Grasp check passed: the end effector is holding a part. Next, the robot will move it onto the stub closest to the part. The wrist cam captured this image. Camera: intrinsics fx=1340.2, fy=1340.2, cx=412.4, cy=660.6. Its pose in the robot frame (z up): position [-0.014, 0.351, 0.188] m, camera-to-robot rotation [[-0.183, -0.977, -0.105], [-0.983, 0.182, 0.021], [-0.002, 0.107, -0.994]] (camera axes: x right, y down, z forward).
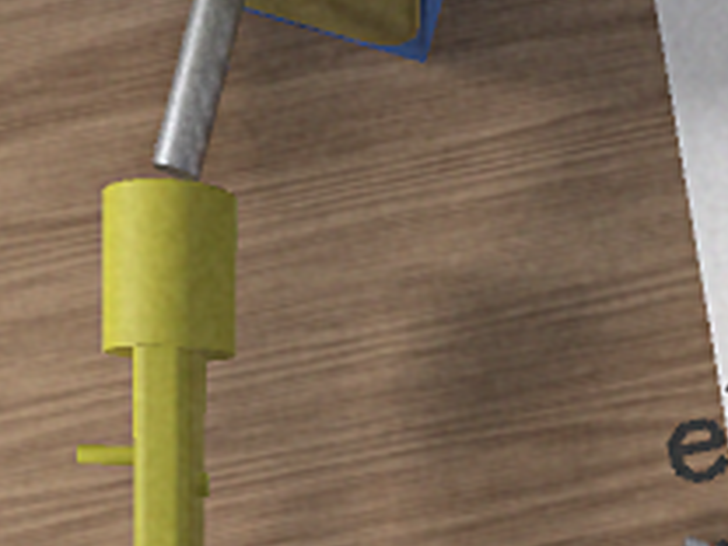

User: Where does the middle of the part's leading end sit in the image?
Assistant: (170,194)
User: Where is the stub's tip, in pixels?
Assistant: (175,172)
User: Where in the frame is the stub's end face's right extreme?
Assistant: (199,180)
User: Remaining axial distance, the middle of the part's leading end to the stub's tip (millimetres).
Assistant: 2.4 mm
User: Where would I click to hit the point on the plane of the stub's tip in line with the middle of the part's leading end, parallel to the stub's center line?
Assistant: (175,174)
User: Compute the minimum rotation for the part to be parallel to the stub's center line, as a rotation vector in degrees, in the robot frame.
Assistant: [0, 0, -15]
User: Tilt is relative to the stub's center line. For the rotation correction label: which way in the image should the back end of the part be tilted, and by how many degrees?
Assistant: Left, 14°
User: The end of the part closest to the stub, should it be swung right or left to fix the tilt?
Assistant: It should be swung right.
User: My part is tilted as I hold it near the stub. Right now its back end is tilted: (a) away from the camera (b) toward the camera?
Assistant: b
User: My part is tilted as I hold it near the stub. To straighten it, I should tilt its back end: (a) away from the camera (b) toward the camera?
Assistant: a
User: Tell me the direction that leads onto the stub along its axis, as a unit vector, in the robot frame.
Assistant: [0.90, -0.44, 0.00]
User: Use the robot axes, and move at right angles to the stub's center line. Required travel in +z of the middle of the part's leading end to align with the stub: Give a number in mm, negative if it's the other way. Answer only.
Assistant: 1.6
